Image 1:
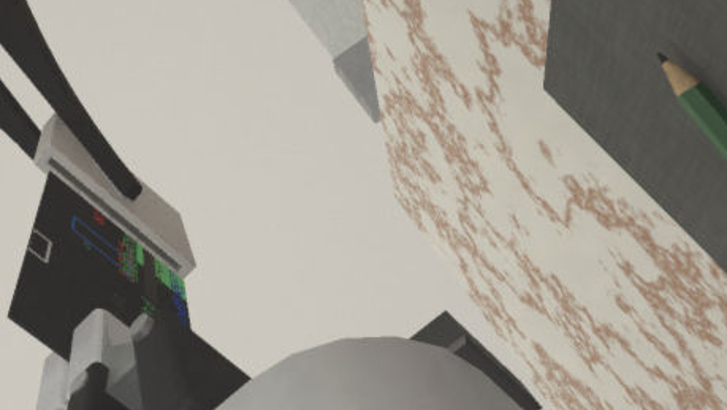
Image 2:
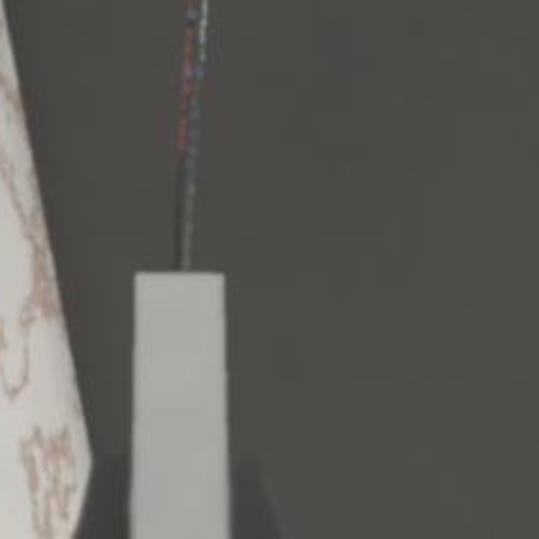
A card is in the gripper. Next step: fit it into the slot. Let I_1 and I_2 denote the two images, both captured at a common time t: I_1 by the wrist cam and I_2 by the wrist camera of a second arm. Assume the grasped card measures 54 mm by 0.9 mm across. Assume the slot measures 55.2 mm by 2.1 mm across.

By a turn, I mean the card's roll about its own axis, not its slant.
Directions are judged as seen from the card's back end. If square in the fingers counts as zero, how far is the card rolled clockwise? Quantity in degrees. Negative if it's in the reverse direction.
0.0
